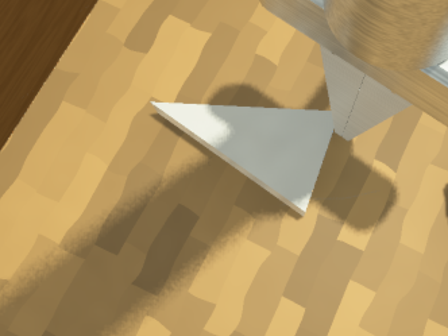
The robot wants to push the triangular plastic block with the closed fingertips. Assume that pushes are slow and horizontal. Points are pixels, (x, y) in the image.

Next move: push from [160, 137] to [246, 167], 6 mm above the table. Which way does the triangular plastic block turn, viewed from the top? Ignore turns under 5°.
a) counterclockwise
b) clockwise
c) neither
c
